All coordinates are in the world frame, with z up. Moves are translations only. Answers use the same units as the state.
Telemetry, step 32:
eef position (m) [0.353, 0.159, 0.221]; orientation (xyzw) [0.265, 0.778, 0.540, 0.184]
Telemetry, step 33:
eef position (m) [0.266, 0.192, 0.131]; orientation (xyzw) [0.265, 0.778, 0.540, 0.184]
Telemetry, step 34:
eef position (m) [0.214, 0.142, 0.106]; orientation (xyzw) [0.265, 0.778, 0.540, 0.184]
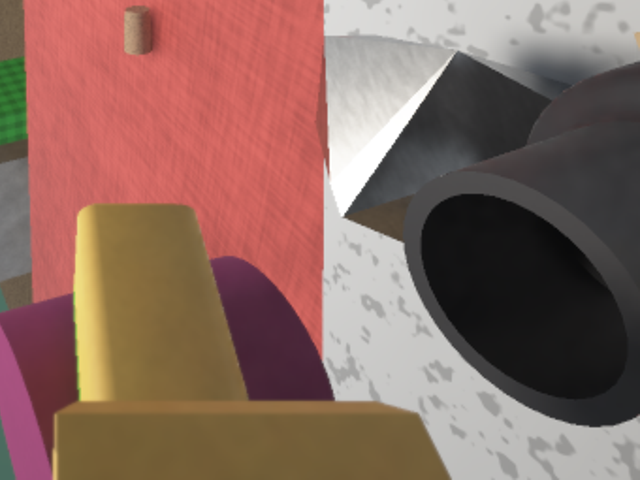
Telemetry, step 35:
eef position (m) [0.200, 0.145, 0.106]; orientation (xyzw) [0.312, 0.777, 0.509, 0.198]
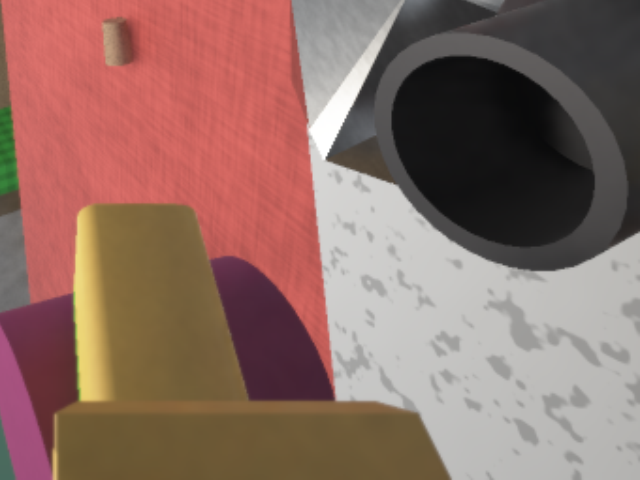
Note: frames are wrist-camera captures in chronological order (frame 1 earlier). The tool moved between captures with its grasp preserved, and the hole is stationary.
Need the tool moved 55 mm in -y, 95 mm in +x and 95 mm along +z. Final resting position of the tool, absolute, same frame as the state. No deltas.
[0.295, 0.090, 0.201]
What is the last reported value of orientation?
[0.312, 0.777, 0.509, 0.198]
